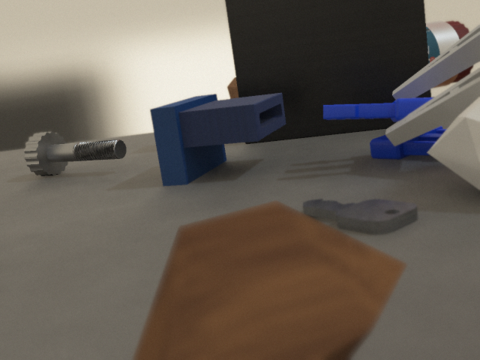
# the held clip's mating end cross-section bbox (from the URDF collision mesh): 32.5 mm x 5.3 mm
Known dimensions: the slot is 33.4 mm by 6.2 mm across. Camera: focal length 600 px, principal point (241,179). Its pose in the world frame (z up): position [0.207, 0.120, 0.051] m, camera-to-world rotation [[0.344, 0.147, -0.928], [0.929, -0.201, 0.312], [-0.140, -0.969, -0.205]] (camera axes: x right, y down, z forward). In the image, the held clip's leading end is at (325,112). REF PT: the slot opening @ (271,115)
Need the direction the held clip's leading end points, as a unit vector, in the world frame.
[-0.52, -0.85, 0.09]
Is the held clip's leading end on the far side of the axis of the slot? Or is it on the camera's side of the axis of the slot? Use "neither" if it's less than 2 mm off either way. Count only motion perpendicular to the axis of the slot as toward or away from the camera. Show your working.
Leading end at (325,112), slot at (271,115)
Gap along the axis ≈ 25.9 mm
Pushed straight in, it lands at (264,119)
Its miss has a component of 7.9 px towards the camera
Scale that way ≈ 0.71 px/mm
Offset = 7.9 / 0.71 = 11.1 mm
Answer: camera's side
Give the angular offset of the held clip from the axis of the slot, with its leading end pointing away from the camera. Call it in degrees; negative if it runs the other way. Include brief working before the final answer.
If it were straight, the held clip would be seen about 78° from end-on
It's seen about 87° from end-on
Its rear end leans 87 - 78 = 9° away from the camera, so its leading end points towards the camera
Answer: -9
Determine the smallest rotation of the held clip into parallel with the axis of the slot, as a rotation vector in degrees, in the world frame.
[4, -3, -8]
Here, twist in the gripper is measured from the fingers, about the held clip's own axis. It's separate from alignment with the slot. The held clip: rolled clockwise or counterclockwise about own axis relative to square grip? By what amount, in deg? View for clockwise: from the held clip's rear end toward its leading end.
27° clockwise
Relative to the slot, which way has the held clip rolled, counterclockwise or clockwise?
clockwise
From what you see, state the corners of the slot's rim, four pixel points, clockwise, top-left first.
(259,113), (281,103), (282,116), (261,128)
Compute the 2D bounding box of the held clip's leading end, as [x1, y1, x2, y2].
[323, 105, 327, 119]
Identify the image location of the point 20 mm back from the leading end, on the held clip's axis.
(376,111)
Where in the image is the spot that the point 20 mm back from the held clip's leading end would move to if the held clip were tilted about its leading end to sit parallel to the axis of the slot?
(376,107)
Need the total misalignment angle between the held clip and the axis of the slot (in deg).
10
